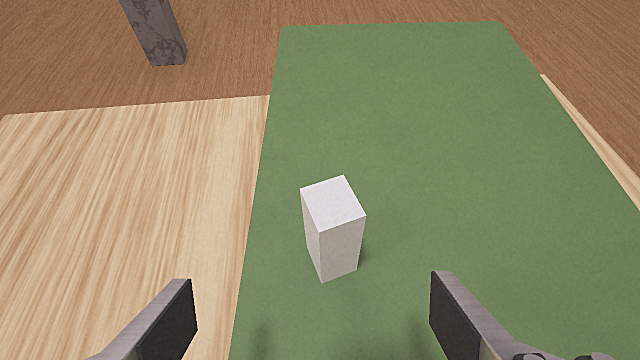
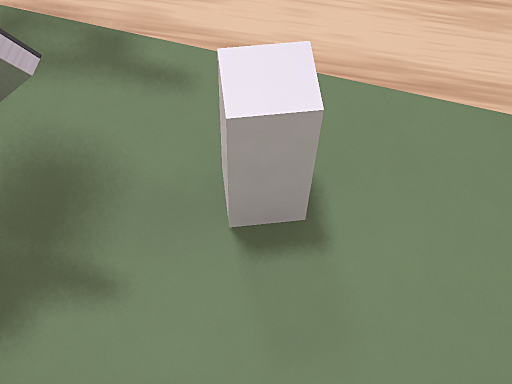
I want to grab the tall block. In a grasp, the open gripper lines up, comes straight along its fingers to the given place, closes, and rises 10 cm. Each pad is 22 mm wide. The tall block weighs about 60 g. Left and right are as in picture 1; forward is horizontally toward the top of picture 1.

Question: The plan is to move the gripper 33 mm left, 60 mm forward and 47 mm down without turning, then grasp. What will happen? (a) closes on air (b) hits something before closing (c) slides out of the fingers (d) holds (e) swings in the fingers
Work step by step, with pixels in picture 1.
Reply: Open fingertips: (192, 226) and (335, 221)
Their height above the table: 58 mm
Way in: a finger hits the tall block at (338, 225).
Answer: b

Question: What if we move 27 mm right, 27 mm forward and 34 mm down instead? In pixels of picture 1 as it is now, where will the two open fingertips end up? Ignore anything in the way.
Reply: (283, 269) and (455, 264)

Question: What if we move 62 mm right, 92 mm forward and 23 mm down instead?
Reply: (345, 158) and (489, 153)
